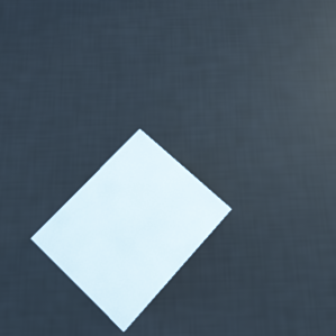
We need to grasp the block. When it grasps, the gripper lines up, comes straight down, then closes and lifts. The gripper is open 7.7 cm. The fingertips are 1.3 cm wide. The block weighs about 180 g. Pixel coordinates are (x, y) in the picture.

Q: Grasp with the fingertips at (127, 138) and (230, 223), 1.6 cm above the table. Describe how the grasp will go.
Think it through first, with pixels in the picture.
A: Way in: clear.
The fingers overlap it by 3.4 cm from their tips.
Width at the pads: 5.7 cm
Once gripped, the pads press on it head-on.
Weight: about 180 g
Center of mass: (138, 228), 3.4 cm horizontally from the middle of where it's gripped
The pads can hold that.
Answer: It's held firmly, and lifts cleanly.
